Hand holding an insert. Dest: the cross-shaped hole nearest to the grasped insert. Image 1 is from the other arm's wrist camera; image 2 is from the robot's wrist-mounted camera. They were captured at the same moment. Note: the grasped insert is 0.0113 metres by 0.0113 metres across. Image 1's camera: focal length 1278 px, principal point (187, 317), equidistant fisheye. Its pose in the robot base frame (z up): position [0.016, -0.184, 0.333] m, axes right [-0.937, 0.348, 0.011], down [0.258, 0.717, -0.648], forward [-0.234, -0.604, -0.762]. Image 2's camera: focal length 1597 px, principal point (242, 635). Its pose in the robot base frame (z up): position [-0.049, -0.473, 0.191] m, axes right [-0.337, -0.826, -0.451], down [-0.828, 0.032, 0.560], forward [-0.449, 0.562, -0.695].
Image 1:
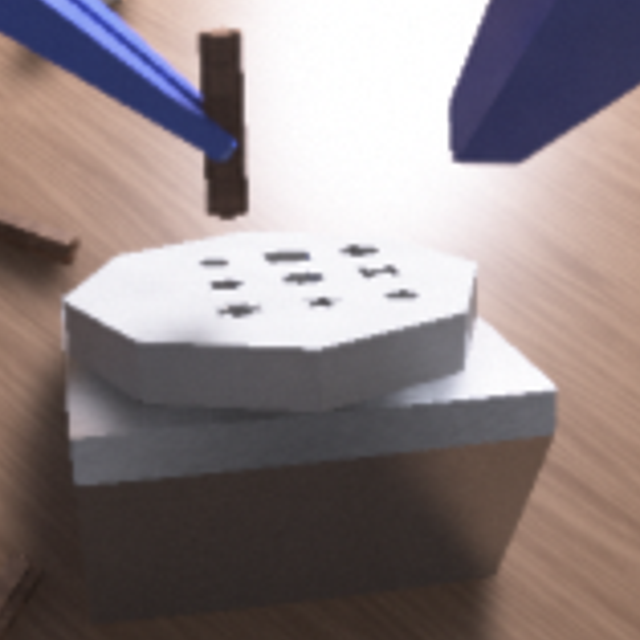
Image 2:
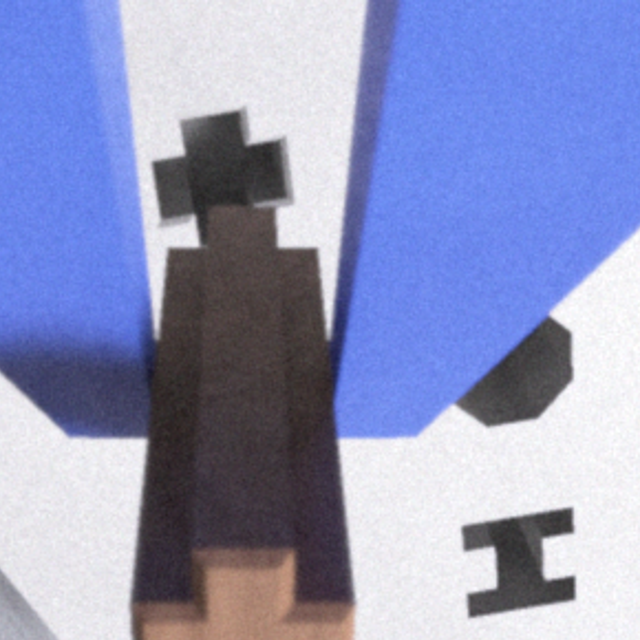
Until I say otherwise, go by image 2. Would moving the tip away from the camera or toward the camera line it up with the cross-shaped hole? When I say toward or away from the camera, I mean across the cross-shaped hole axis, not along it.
away

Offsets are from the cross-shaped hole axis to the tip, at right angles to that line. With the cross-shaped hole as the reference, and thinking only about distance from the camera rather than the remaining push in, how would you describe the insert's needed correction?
Further from the camera

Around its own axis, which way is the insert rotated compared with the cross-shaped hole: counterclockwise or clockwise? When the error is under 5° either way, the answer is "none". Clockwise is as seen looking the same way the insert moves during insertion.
clockwise

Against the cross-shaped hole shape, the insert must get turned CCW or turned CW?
CCW

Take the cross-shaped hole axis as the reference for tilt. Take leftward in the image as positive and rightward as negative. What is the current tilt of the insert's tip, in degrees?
-5°

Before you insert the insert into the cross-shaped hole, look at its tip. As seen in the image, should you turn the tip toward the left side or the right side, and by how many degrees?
The left side, 5 degrees

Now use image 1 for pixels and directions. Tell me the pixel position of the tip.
(227, 213)

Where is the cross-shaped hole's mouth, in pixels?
(239, 309)

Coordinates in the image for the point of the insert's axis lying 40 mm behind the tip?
(221, 67)

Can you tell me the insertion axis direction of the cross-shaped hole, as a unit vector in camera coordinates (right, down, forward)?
[0.06, 0.95, 0.30]

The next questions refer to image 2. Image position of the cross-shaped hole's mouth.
(219, 181)

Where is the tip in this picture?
(242, 275)

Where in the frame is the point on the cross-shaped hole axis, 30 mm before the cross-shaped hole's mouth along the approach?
(251, 311)

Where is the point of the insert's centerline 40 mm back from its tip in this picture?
(242, 552)

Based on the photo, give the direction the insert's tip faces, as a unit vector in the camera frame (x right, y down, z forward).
[0.00, -0.57, 0.82]

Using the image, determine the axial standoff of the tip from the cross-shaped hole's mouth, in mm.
27 mm

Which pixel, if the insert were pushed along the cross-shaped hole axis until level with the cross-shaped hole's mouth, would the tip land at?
(215, 162)

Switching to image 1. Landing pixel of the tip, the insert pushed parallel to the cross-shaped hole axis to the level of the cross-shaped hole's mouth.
(232, 310)

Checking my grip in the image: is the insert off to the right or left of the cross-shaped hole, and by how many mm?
Left, 2 mm

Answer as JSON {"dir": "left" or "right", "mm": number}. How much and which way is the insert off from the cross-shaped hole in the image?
{"dir": "left", "mm": 2}
